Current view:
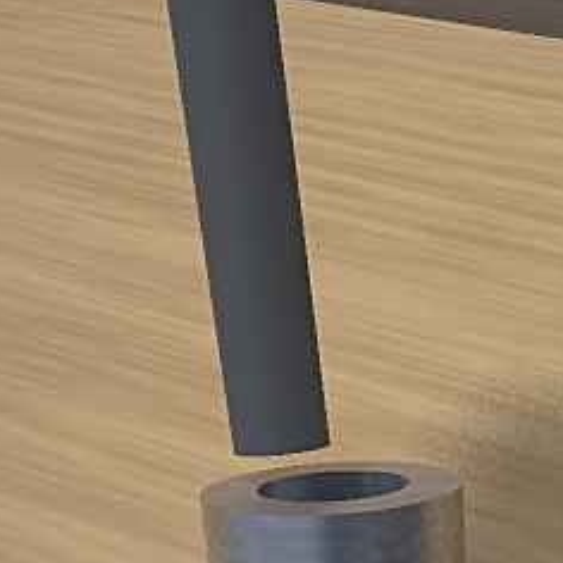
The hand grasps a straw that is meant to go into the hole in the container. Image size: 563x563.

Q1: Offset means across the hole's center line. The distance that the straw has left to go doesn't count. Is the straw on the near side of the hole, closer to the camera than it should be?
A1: No

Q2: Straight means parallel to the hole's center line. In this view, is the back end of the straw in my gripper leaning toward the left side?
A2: Yes

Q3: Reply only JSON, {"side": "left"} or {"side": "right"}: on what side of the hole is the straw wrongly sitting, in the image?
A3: {"side": "left"}

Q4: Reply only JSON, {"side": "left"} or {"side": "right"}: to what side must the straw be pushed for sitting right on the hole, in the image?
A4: {"side": "right"}
